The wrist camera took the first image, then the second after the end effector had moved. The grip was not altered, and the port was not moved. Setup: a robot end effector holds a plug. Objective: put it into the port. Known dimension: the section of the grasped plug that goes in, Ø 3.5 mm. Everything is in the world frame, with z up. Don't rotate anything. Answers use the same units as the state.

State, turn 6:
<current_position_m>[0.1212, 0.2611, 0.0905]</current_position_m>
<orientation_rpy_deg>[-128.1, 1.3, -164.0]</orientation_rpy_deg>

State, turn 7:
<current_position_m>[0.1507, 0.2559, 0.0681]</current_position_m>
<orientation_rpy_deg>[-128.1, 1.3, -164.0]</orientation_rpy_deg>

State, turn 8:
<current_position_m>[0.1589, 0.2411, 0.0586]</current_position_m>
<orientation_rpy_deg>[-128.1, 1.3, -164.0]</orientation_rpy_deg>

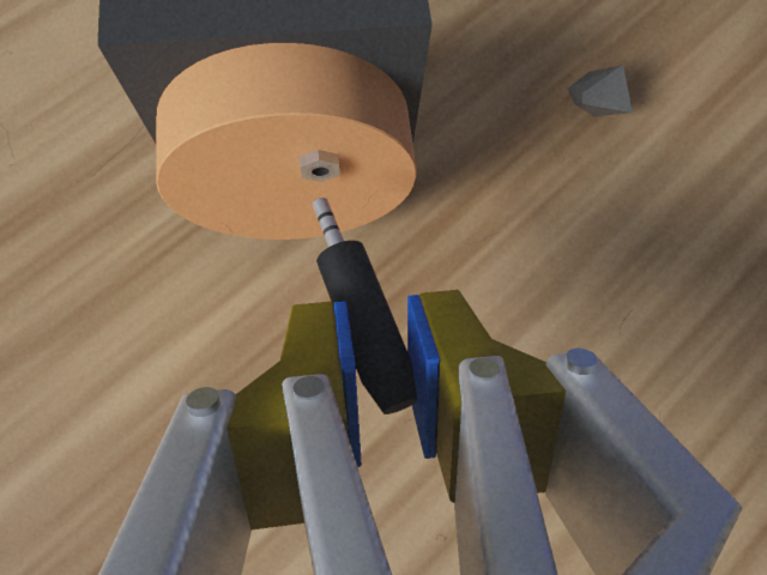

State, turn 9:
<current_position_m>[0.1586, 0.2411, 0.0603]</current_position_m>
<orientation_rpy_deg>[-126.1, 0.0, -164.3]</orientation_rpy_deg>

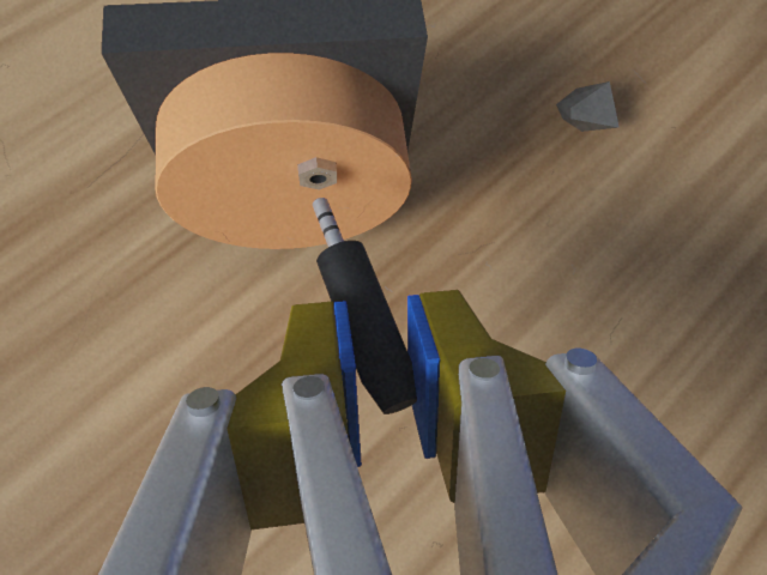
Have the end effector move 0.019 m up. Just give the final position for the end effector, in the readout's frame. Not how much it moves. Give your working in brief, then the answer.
Now at [0.1586, 0.2411, 0.0603]
Move by [0.0000, 0.0000, 0.0190]
x: 0.1586 + 0.0000 = 0.1586
y: 0.2411 + 0.0000 = 0.2411
z: 0.0603 + 0.0190 = 0.0793
Final answer: [0.1586, 0.2411, 0.0793]
